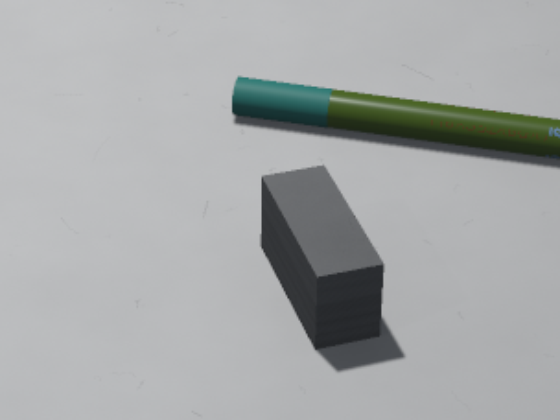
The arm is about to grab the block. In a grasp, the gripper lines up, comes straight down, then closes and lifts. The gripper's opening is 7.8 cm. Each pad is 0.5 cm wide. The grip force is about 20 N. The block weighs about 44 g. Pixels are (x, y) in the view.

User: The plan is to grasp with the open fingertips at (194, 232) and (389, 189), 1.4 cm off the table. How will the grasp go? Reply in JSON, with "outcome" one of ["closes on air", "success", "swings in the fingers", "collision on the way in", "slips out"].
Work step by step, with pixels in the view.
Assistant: Way in: clear.
The fingers overlap it by 1.8 cm from their tips.
Width at the pads: 2.4 cm
Once gripped, the pads press on it head-on.
Weight: about 44 g
Center of mass: (319, 254), 3.1 cm horizontally from the middle of where it's gripped
The pads can hold that.
Answer: {"outcome": "success"}
